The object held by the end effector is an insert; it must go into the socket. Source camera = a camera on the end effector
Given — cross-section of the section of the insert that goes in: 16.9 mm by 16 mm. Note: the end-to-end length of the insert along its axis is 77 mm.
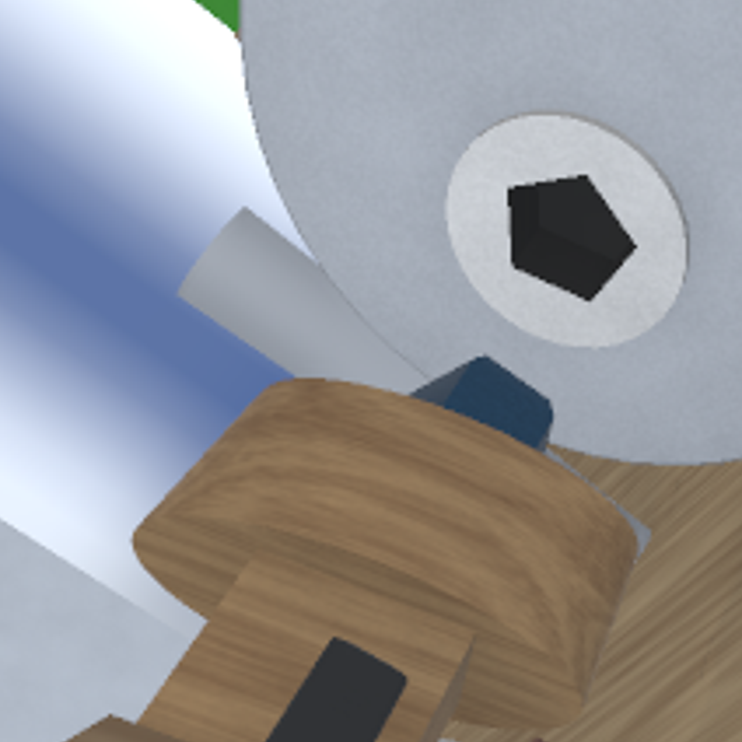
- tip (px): (495, 407)
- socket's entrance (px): (566, 236)
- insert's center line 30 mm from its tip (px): (393, 575)
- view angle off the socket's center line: 29 degrees
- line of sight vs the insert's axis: 42 degrees

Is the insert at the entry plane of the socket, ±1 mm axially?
no
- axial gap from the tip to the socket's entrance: 41.8 mm
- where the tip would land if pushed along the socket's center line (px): (587, 255)
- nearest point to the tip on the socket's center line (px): (469, 386)
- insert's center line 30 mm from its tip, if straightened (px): (406, 552)

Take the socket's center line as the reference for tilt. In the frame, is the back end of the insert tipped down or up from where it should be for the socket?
down

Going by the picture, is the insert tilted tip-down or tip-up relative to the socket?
tip-up

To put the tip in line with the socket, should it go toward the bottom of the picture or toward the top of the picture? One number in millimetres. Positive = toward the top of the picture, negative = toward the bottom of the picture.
2.6

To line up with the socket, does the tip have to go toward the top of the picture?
yes

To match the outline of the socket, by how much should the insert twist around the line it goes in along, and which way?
Clockwise, 20°.

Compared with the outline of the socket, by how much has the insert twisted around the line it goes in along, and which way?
Anticlockwise, 20°.

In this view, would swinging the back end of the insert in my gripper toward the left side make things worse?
Yes

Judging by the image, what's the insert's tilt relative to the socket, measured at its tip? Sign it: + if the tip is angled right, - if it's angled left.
4°

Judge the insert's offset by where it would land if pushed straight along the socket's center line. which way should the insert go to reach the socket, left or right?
left

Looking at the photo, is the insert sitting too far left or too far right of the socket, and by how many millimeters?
Too far right, 2.4 mm
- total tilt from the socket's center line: 7 degrees
